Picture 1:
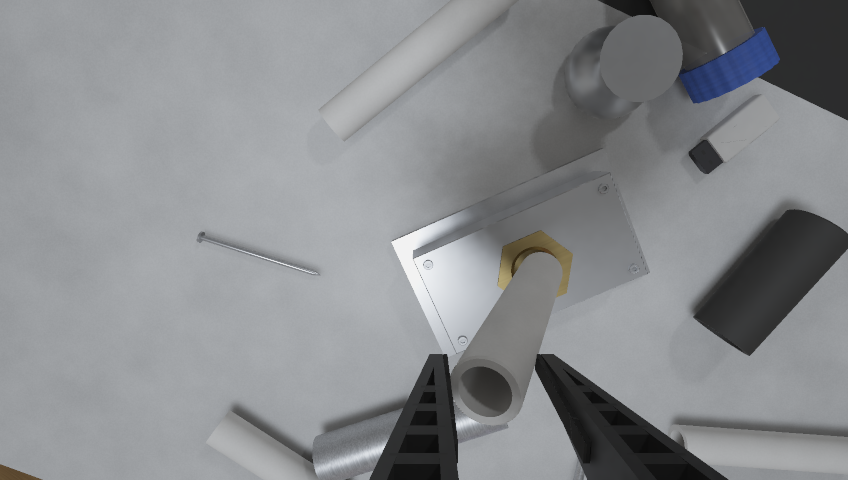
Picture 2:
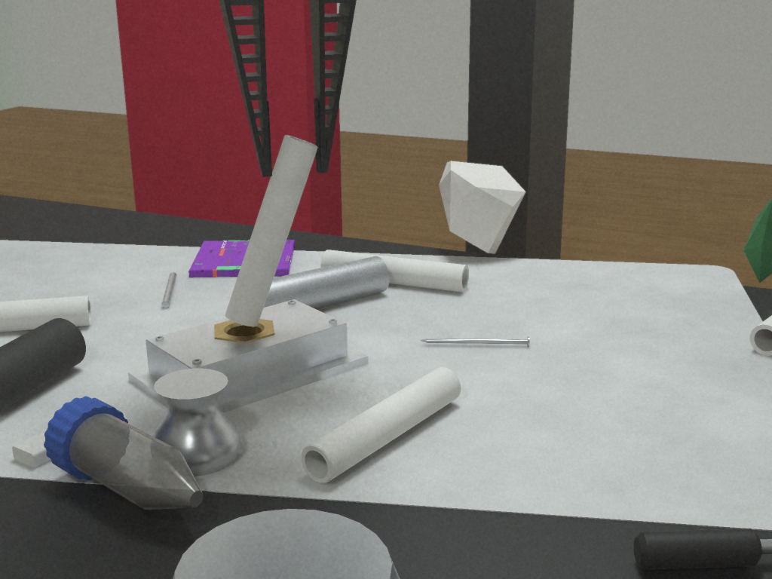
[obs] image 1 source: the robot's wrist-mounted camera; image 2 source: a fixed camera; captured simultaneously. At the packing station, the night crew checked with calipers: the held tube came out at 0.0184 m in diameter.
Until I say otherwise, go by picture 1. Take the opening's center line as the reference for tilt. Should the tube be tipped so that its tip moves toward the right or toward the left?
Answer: Its tip should move toward the left.

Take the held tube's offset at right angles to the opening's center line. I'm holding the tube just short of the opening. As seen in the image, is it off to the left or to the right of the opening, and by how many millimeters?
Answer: To the right, 1.3 mm

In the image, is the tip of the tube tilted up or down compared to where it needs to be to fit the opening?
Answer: up

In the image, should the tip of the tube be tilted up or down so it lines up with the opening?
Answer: down
